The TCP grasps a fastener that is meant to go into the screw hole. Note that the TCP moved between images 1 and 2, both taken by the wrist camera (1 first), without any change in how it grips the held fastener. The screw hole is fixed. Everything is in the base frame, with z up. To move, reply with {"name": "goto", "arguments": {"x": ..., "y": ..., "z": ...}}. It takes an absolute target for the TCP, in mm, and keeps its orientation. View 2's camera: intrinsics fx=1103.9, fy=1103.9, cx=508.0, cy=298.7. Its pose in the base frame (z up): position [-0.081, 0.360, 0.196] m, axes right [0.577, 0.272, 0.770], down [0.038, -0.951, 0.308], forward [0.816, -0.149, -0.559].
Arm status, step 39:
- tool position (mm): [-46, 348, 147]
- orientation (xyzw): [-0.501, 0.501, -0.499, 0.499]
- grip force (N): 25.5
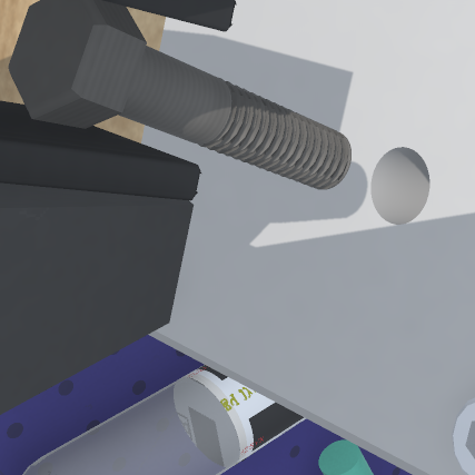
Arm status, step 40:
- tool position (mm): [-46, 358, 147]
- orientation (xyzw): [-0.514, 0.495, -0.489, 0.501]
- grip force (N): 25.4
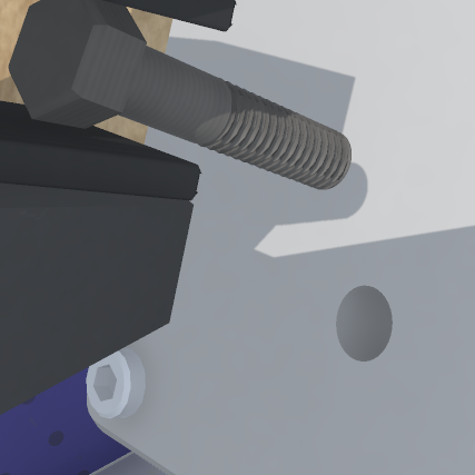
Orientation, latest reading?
[-0.514, 0.495, -0.489, 0.501]

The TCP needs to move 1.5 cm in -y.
{"name": "goto", "arguments": {"x": -46, "y": 343, "z": 147}}
